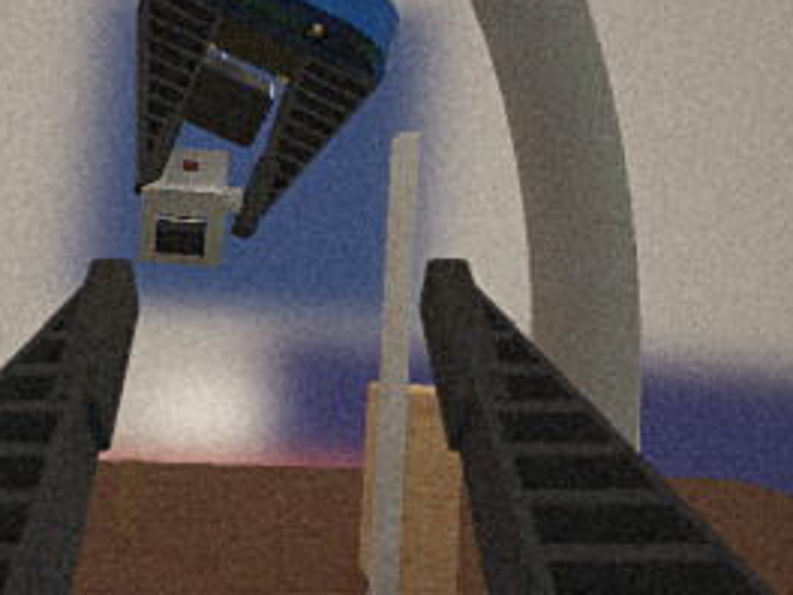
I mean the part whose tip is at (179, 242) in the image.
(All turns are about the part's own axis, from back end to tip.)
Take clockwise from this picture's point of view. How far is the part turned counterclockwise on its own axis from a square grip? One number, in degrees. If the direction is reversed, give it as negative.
20
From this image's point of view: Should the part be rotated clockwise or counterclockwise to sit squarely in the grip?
clockwise
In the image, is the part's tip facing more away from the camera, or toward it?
toward
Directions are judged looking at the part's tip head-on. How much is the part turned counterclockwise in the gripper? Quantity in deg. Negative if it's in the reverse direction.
20
